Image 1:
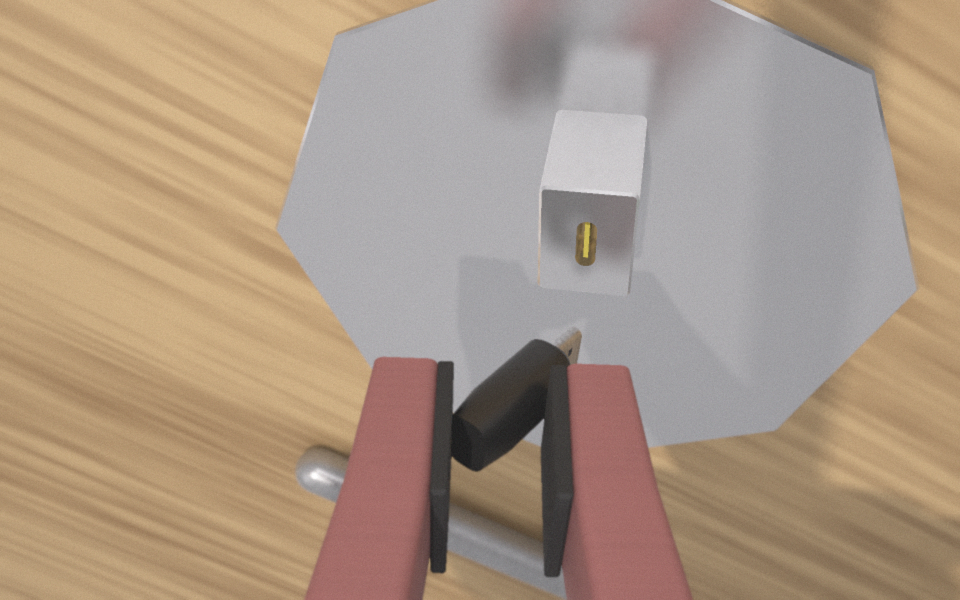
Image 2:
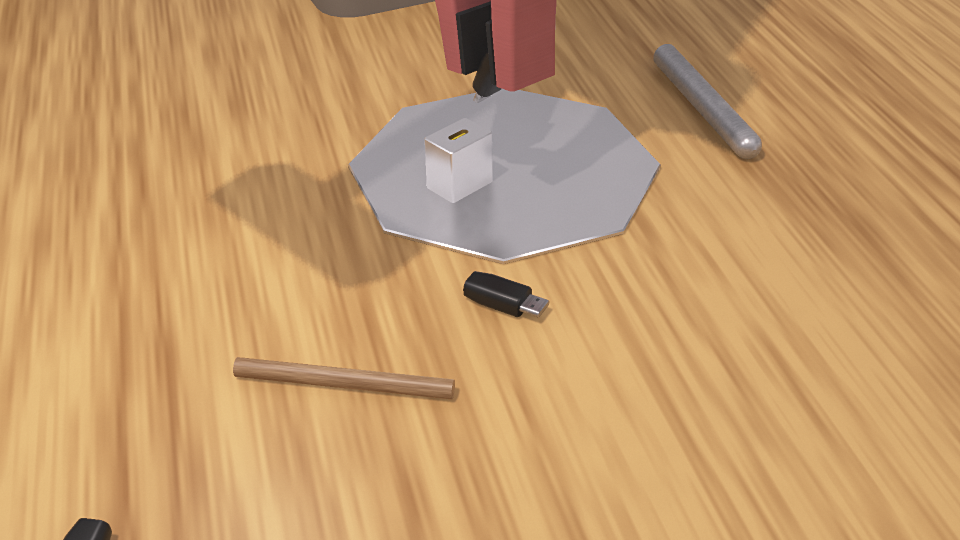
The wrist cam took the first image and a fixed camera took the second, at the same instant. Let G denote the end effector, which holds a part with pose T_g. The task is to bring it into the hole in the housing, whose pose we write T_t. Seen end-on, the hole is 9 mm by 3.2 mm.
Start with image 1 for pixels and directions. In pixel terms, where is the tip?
(573, 346)
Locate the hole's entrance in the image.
(586, 244)
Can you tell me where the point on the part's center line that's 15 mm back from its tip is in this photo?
(517, 396)
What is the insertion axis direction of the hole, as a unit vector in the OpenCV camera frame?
[0.17, -0.67, 0.72]
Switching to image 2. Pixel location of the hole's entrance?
(458, 134)
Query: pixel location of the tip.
(482, 97)
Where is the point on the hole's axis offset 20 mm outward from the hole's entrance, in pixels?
(457, 86)
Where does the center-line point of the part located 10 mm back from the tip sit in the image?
(489, 81)
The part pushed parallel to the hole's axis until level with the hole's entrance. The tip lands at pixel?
(482, 122)
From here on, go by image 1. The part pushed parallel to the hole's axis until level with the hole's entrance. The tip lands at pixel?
(580, 300)
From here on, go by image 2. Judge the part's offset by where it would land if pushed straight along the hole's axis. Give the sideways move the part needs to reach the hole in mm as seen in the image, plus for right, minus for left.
-9.1 mm
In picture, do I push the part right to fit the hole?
No
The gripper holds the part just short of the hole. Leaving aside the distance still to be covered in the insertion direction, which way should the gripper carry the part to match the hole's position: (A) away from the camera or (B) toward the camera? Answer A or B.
B
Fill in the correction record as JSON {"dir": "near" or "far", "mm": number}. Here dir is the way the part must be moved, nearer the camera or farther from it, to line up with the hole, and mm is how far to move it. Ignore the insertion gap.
{"dir": "near", "mm": 8.0}
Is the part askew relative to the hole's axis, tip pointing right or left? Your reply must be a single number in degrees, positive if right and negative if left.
-13
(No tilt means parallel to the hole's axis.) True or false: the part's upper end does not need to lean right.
true
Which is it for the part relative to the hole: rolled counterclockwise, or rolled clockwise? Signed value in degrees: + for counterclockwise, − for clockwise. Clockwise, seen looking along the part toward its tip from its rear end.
-4
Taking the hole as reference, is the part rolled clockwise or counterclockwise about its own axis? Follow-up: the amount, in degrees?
4° clockwise
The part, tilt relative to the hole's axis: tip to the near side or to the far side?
far side
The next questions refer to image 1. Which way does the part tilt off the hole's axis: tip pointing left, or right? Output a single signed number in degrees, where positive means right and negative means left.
28
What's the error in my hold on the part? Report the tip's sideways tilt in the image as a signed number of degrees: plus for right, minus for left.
28°
